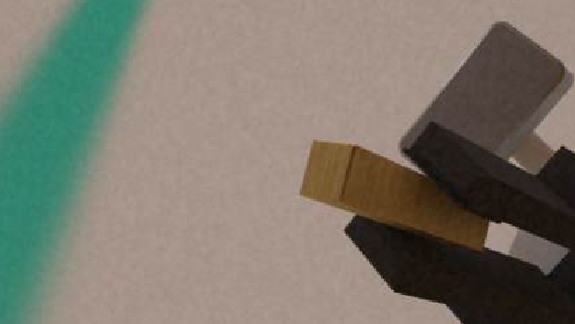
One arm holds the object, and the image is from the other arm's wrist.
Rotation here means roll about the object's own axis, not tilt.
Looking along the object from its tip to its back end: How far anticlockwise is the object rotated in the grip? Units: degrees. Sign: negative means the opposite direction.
+31

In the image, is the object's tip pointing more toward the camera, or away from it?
Toward

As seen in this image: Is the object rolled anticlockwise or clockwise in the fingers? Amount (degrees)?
Anticlockwise, 31°
